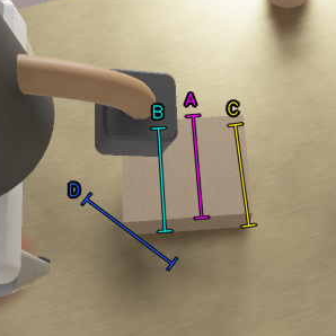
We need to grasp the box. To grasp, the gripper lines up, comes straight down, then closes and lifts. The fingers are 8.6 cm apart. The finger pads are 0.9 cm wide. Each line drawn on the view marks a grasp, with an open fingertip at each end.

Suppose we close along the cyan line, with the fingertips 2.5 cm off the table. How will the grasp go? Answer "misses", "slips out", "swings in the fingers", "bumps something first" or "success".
success
